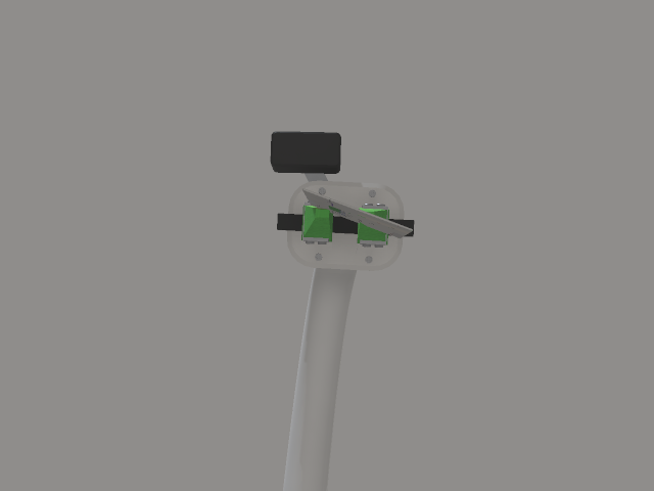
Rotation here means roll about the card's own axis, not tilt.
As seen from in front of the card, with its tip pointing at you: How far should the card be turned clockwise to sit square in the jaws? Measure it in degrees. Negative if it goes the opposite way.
-17.7

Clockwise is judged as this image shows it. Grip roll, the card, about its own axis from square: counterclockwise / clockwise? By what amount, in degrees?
17.7° clockwise

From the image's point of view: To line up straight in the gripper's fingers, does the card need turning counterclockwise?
Yes

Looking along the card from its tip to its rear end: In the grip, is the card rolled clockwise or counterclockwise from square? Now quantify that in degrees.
17.7° clockwise
